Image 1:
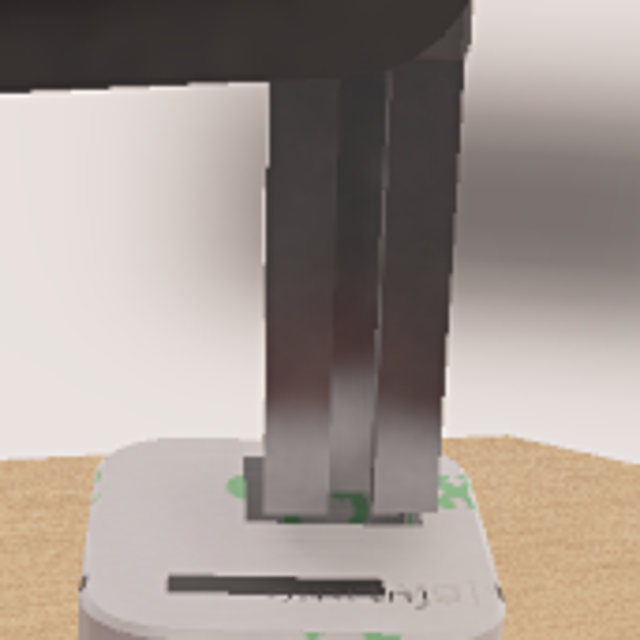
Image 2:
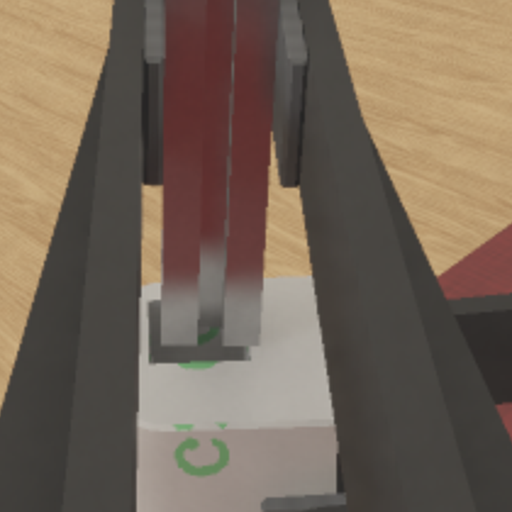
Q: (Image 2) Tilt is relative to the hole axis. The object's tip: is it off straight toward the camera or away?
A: Away, by 2°.

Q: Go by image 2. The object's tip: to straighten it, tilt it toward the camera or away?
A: Toward, by 2°.

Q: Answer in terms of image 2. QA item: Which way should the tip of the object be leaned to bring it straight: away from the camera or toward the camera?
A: The tip should be leaned 2° toward the camera.

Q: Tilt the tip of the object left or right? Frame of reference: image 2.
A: Right

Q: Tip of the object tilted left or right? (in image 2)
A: Left

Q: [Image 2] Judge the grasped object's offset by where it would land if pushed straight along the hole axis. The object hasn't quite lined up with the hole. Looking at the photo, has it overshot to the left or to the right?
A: It has overshot to the right.

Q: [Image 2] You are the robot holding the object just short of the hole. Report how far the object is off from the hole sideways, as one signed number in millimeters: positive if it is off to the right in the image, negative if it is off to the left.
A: +1.2 mm

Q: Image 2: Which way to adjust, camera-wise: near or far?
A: Near.
